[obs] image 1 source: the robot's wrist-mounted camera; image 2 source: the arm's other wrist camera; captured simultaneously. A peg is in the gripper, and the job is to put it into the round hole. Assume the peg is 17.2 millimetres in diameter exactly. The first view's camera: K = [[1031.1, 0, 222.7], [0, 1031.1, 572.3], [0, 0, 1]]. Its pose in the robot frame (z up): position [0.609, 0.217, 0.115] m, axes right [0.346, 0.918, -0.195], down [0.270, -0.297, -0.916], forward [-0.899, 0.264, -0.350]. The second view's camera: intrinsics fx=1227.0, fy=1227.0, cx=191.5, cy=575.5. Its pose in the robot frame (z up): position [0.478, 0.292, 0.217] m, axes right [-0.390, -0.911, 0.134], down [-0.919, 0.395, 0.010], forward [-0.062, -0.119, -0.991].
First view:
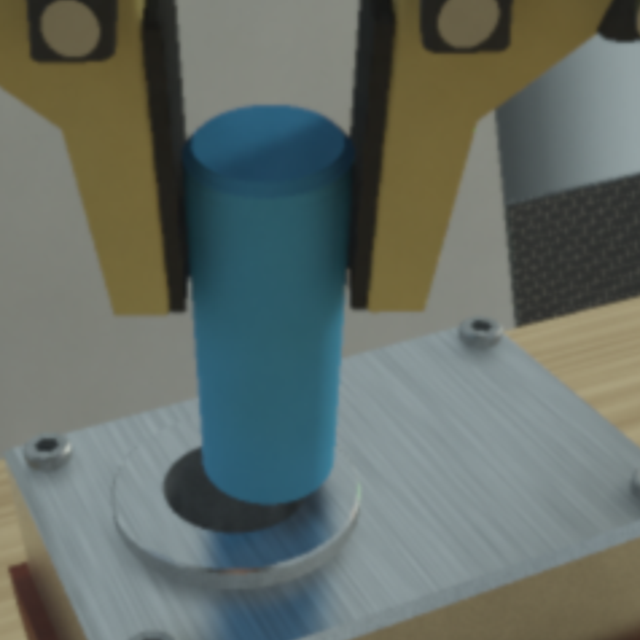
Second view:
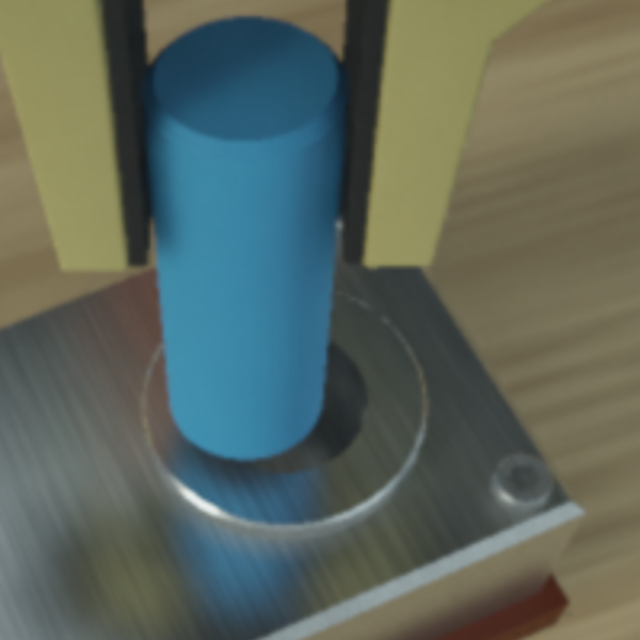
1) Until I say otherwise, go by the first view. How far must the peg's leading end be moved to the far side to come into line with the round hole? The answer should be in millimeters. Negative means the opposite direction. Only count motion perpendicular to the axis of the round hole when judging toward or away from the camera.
-1.6

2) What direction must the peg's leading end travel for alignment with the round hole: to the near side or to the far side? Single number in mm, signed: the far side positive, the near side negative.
-1.6

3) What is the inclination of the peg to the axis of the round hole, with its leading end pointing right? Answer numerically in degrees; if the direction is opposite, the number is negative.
0

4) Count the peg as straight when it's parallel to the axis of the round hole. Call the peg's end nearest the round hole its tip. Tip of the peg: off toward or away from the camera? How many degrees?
Away, 6°

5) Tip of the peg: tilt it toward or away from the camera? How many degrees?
Toward, 6°

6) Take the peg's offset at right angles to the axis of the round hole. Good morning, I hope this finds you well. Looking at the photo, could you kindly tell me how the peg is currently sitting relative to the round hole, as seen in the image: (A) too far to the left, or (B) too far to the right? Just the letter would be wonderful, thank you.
B

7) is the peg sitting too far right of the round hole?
yes
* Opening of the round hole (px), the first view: [235, 484]
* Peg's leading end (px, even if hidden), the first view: [268, 461]
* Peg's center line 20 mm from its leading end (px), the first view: [268, 338]
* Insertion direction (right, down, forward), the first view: [0.03, 0.71, 0.70]
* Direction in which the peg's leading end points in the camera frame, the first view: [0.04, 0.63, 0.77]
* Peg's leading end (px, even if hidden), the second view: [245, 401]
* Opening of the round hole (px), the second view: [283, 399]
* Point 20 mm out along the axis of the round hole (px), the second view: [288, 296]
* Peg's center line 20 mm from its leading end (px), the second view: [245, 278]
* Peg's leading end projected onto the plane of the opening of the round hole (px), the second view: [245, 412]
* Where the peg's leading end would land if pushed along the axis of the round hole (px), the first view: [268, 476]
